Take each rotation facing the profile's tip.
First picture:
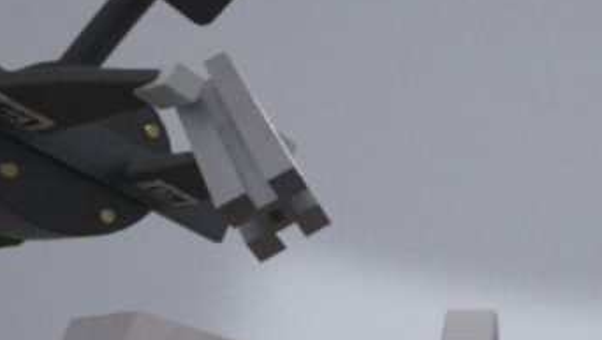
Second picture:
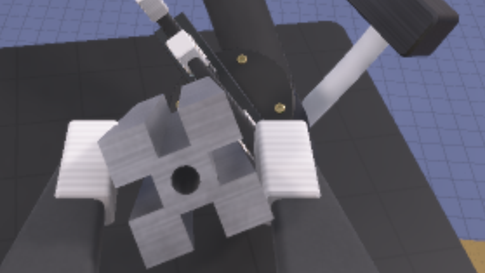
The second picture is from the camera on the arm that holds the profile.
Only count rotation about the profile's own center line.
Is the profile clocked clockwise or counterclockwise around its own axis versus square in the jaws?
Clockwise
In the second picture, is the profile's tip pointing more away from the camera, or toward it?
Away
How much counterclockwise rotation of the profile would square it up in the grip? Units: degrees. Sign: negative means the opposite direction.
21
